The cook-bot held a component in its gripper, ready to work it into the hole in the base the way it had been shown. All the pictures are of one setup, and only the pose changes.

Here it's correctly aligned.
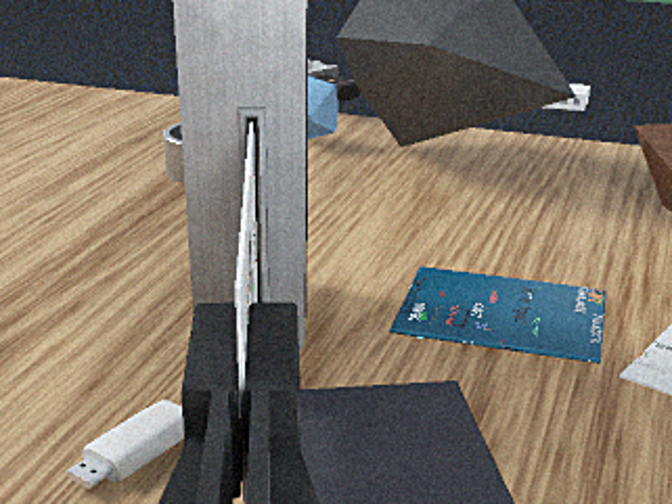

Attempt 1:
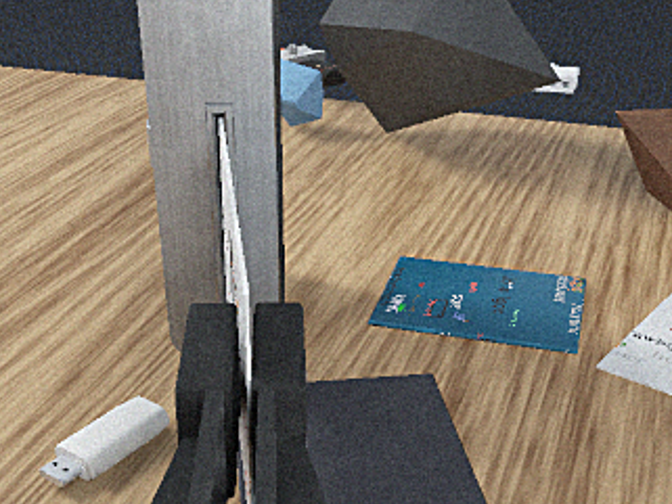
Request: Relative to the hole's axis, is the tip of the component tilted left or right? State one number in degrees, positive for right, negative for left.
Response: -6
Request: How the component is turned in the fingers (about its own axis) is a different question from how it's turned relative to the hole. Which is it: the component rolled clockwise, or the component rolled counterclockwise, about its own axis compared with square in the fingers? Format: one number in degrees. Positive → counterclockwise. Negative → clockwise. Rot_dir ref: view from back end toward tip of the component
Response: 0
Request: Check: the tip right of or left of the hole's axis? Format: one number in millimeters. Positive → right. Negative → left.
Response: 0.0
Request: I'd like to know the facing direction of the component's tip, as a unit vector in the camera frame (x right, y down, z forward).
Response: [-0.10, -0.53, 0.84]

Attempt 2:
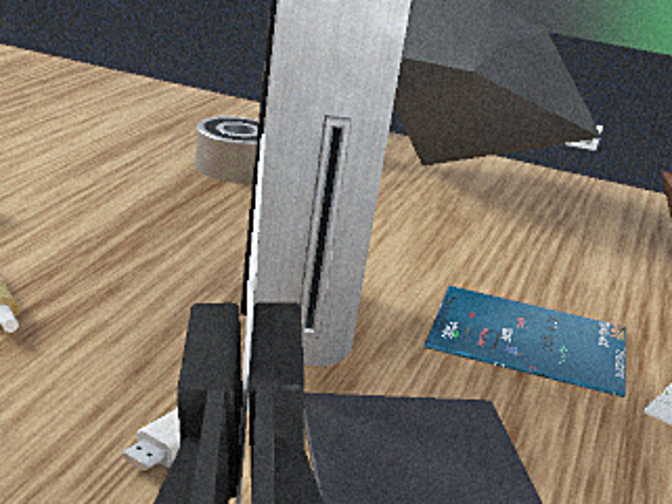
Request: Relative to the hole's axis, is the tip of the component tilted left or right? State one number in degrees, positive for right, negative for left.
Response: 0
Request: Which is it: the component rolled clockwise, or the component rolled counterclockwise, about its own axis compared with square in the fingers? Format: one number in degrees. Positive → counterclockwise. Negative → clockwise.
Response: -5
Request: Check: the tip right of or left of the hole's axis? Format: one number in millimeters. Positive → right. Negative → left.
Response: -16.4
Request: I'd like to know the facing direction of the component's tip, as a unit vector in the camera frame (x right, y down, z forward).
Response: [0.00, -0.47, 0.88]

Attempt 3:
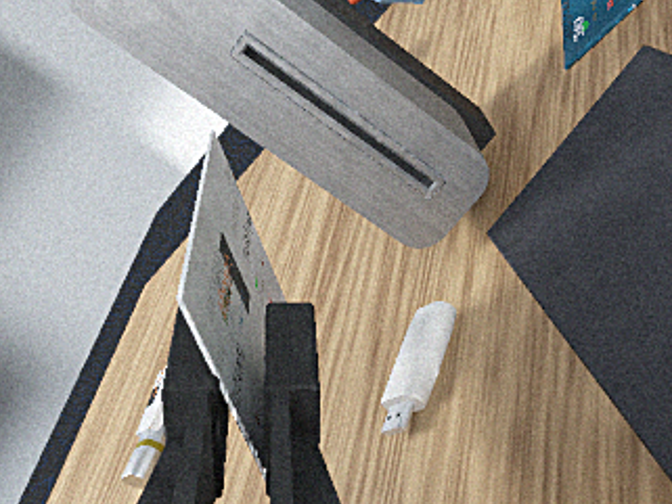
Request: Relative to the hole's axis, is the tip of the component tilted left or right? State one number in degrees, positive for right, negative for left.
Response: 0
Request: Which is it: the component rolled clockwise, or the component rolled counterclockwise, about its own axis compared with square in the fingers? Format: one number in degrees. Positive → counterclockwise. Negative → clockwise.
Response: 20
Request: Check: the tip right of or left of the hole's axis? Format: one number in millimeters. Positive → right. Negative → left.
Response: -22.1
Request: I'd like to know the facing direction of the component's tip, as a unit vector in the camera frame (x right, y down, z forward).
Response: [0.00, -0.51, 0.86]

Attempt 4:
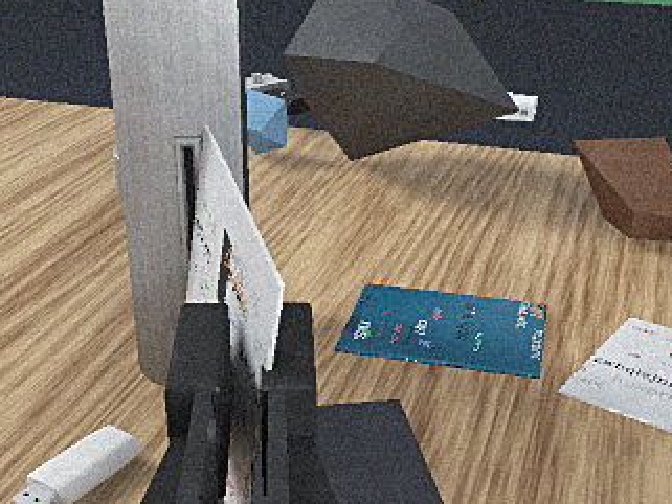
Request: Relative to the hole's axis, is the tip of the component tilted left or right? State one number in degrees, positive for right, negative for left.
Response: -9
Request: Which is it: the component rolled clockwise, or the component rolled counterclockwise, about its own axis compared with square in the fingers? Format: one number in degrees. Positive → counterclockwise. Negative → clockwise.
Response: -9
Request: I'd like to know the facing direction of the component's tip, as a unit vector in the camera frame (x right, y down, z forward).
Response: [-0.21, -0.50, 0.84]

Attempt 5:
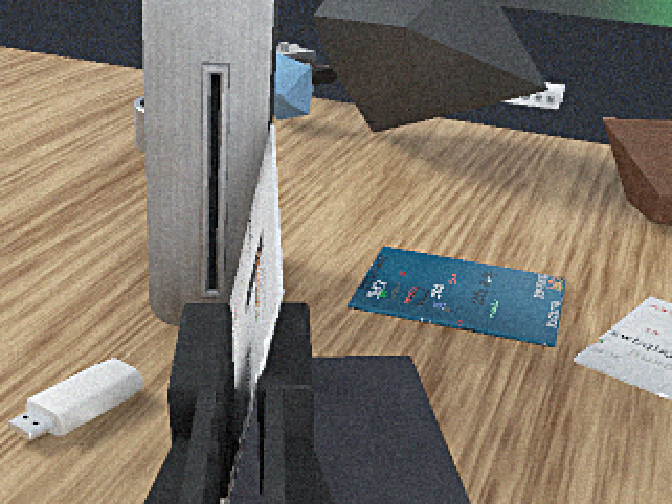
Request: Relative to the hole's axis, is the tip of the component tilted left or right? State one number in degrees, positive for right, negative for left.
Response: -1
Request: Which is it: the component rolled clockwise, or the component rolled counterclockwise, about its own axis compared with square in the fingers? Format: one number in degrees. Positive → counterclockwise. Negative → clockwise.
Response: -14
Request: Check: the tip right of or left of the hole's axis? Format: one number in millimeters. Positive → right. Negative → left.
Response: 9.5
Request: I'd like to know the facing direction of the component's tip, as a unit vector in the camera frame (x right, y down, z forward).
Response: [-0.02, -0.51, 0.86]

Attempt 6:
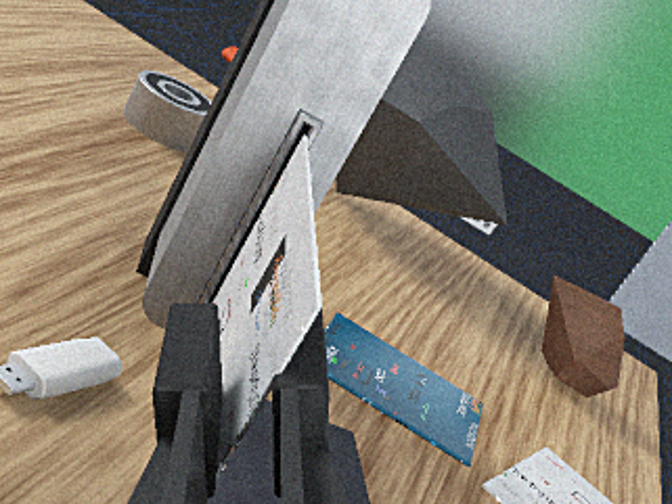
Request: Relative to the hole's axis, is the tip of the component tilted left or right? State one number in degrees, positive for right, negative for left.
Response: 0
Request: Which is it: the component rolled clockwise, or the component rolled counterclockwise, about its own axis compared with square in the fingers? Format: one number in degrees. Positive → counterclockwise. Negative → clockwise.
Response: -28
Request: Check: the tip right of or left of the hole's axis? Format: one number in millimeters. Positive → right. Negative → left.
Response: -0.4
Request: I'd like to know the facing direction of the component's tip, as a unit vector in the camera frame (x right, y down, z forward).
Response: [0.00, -0.51, 0.86]

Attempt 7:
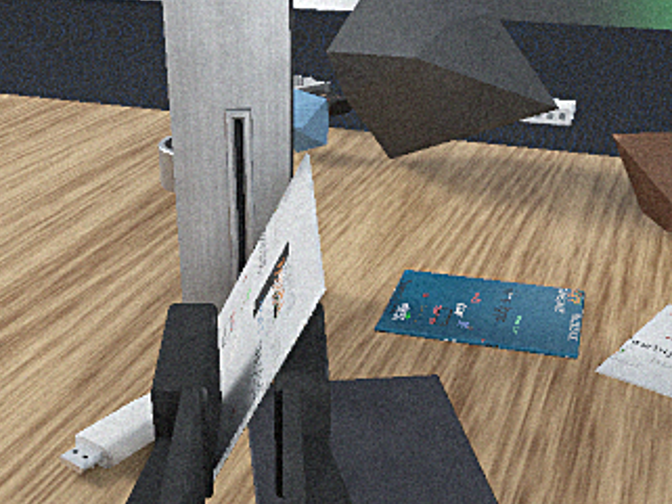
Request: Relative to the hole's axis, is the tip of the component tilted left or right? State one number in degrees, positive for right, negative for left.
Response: 0
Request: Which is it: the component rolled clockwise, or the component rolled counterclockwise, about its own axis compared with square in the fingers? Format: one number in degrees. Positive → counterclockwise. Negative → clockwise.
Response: -28
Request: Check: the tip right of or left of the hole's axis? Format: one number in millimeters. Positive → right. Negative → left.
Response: 4.1
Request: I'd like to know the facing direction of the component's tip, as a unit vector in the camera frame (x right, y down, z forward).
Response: [0.00, -0.44, 0.90]
